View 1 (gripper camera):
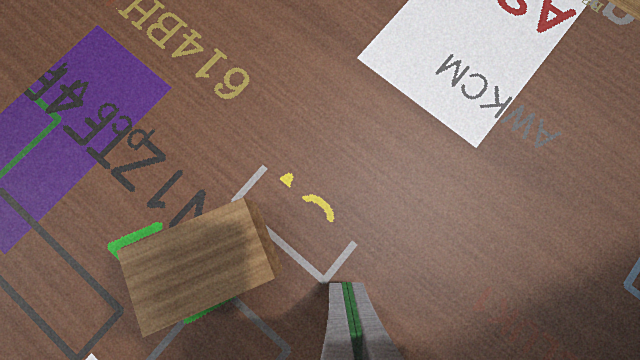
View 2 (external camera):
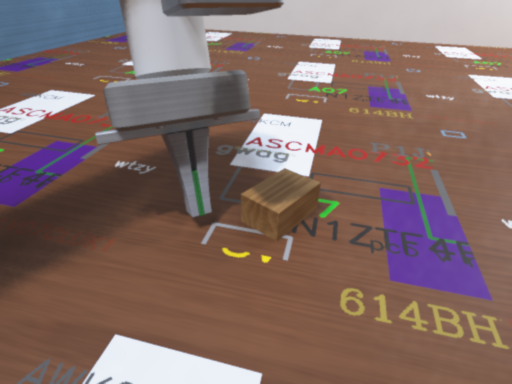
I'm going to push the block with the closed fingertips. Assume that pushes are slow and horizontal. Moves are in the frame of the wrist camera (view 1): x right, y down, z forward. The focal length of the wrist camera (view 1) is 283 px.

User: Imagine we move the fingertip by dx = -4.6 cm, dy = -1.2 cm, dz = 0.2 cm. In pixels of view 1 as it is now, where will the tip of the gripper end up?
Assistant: (231, 268)

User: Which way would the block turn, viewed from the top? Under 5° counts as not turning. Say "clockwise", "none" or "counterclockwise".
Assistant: counterclockwise

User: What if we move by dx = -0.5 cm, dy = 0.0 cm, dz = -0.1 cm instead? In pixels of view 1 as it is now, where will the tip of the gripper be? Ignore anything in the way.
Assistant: (332, 301)
